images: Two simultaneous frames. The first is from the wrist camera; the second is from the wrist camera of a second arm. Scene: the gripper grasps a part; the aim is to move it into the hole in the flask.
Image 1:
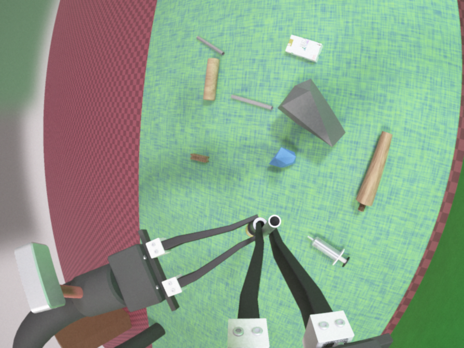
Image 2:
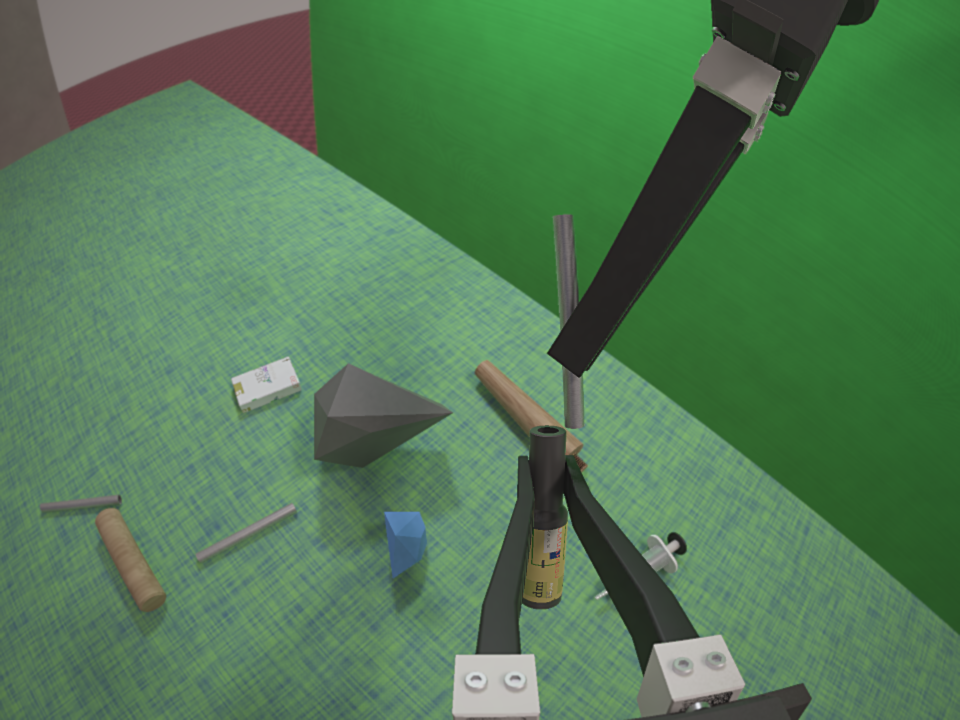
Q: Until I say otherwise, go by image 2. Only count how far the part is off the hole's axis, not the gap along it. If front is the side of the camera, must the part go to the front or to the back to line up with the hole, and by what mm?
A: To the back, 2 mm.
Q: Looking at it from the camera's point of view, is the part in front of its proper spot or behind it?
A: front
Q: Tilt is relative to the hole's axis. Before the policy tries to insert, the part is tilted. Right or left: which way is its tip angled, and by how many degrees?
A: Right, 4 degrees
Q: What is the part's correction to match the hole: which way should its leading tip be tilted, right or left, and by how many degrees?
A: Left, 4 degrees
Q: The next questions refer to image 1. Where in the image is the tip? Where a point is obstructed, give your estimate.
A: [261, 235]
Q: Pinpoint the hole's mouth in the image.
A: [260, 224]
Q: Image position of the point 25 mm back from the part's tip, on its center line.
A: [264, 231]
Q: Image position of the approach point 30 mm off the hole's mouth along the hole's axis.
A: [264, 221]
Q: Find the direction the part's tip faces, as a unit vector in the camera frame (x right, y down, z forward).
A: [0.00, 0.36, 0.93]
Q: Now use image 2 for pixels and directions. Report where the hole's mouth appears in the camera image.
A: [548, 430]
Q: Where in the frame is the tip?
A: [574, 425]
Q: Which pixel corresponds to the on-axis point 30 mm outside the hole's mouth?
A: [550, 353]
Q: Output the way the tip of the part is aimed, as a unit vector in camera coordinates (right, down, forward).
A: [0.07, 0.99, 0.15]
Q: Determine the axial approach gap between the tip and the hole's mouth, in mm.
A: 3
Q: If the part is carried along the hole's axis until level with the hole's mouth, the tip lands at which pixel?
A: [574, 432]
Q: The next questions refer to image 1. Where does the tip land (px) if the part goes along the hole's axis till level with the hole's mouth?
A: [261, 235]
